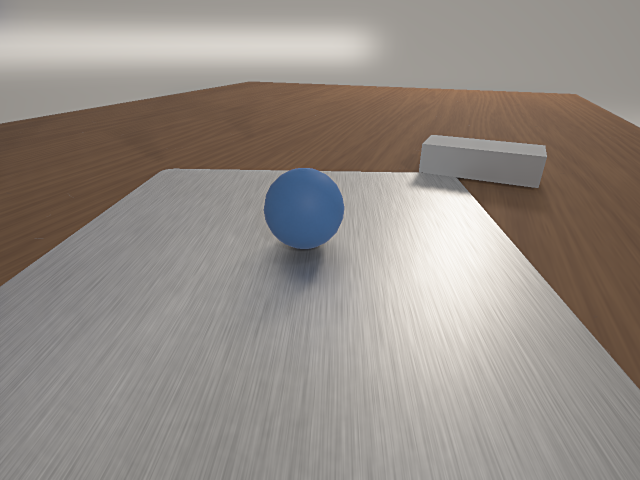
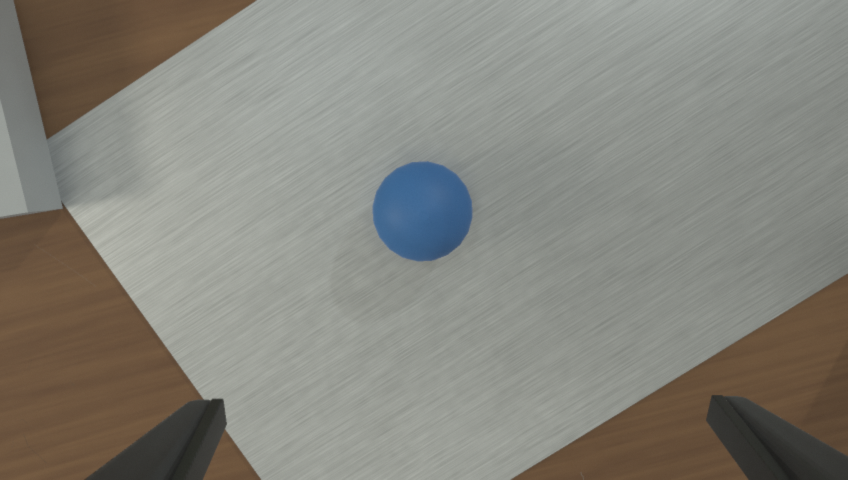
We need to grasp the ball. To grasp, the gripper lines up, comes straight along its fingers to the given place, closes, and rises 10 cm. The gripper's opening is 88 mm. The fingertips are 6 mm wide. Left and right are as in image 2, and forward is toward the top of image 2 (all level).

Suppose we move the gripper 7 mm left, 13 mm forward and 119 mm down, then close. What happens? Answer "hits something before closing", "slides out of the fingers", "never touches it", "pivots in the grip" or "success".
slides out of the fingers
